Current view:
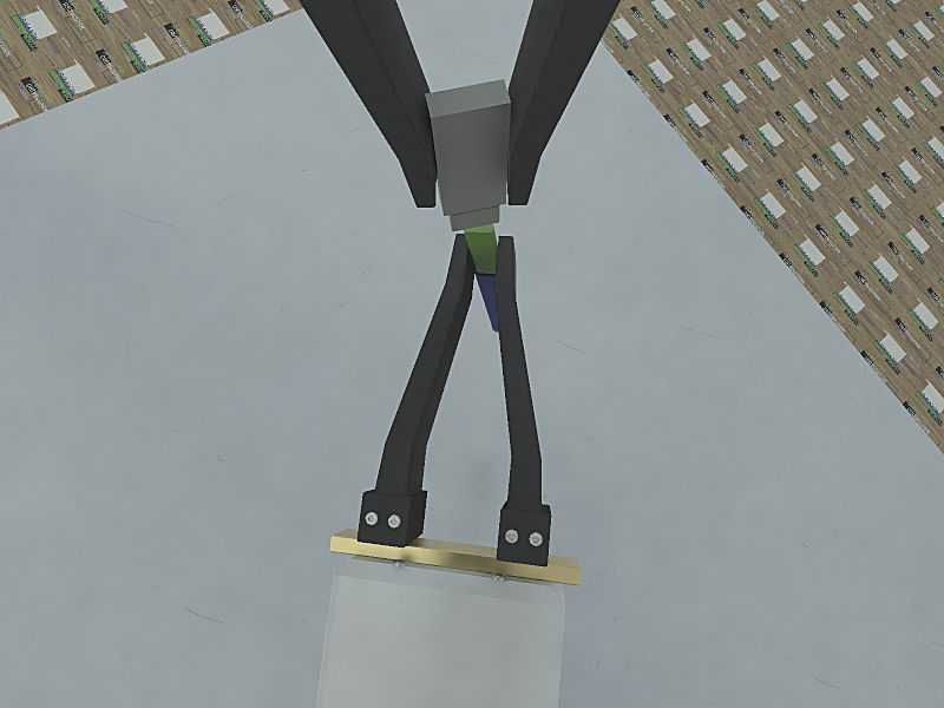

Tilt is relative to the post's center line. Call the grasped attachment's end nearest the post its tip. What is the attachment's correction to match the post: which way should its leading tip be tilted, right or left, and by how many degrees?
Right, 6.7 degrees
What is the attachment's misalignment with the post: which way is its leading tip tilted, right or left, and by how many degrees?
Left, 6.7 degrees
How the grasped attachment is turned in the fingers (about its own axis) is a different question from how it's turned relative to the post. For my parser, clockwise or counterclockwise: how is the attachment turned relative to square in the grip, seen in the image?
counterclockwise
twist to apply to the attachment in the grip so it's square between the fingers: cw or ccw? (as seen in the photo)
cw
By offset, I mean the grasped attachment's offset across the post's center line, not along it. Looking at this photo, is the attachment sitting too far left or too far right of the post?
It's sitting too far left.
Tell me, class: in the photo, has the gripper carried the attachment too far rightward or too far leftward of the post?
It has carried it too far leftward.
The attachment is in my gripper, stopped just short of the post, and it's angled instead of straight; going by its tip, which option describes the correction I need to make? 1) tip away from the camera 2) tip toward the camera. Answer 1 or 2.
1
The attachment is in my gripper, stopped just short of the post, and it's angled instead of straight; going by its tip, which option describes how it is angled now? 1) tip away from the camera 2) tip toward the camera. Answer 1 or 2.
2
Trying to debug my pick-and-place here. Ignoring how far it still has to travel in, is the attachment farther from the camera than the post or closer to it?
Closer
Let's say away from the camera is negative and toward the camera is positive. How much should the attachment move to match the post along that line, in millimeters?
-2 mm
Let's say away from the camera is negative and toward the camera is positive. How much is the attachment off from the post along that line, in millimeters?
+2 mm
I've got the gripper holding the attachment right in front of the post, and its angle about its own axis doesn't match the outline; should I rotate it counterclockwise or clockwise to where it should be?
Rotate it 17.4° clockwise.
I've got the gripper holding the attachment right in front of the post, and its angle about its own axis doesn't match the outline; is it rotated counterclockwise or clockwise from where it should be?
It's rotated 17.4° counterclockwise from where it should be.
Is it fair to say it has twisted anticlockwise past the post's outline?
Yes
